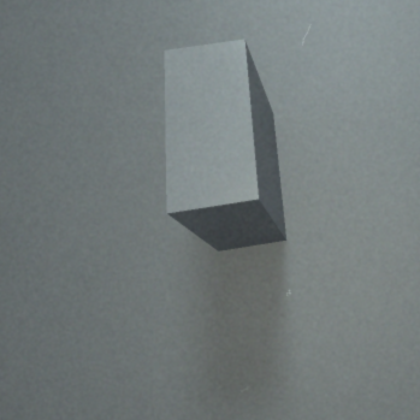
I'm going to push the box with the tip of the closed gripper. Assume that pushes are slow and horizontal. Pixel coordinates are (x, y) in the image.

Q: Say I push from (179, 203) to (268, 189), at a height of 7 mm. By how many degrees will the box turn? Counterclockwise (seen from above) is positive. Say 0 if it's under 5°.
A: 28
